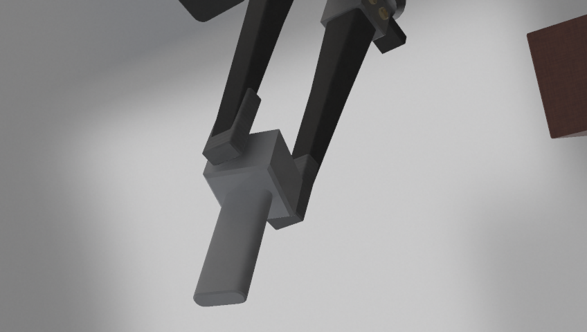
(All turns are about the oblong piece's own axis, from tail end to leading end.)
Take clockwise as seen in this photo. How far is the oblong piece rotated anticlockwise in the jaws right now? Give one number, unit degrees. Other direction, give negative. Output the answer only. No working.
-17
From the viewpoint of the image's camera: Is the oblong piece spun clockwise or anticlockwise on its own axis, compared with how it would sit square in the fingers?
Clockwise
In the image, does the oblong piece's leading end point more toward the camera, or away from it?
Toward
